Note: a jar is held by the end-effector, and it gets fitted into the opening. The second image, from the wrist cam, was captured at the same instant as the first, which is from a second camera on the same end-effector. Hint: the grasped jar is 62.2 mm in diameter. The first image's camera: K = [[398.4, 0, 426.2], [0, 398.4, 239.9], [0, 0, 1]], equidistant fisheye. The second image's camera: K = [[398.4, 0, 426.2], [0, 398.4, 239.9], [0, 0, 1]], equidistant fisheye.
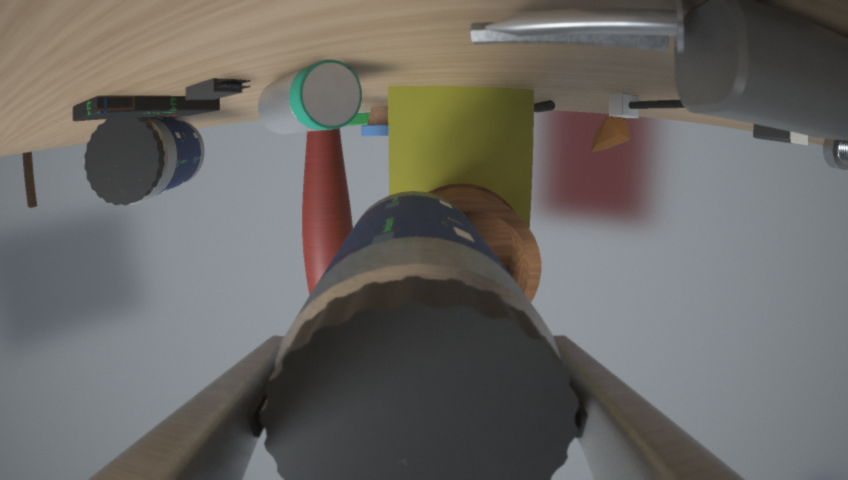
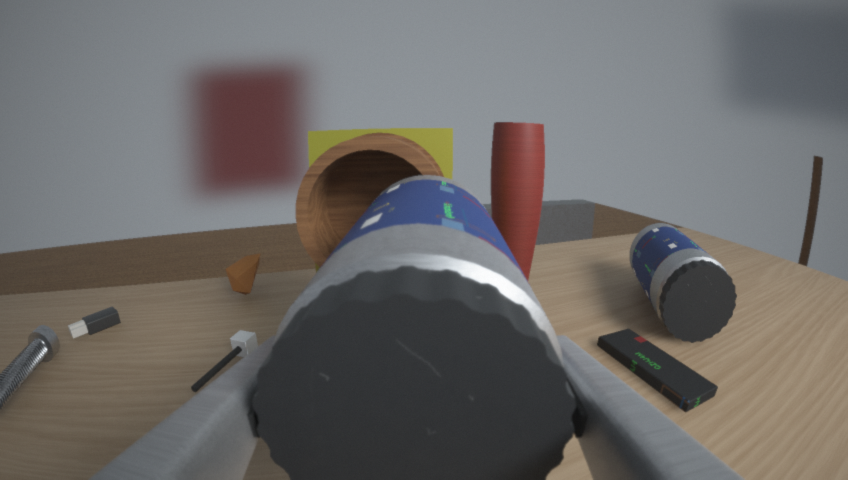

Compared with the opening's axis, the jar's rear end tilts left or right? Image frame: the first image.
Right
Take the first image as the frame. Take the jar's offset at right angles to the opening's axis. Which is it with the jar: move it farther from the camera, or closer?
Move it farther from the camera, 14.7 mm.
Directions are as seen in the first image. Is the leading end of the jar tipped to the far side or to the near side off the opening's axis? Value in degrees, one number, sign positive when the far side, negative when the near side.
0.9
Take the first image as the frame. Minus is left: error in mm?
-25.3 mm
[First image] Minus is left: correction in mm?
25.3 mm
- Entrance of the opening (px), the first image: (468, 273)
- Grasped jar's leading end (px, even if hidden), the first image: (413, 255)
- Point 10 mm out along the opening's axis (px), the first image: (470, 280)
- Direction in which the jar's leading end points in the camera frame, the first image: [-0.04, -0.24, 0.97]
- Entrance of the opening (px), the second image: (370, 215)
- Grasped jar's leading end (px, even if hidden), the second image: (427, 240)
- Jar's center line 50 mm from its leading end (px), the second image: (424, 279)
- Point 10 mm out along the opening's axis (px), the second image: (367, 220)
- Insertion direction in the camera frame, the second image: [-0.01, -0.26, 0.97]
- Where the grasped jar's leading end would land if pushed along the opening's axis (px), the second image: (427, 237)
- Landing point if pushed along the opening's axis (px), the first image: (413, 252)
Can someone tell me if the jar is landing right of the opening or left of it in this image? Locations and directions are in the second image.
It's landing right of it.
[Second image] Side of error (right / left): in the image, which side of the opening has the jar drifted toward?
Right
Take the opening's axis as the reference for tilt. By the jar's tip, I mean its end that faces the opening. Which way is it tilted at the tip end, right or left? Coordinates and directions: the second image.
right
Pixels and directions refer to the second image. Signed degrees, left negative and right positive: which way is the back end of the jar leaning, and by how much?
-1.9°
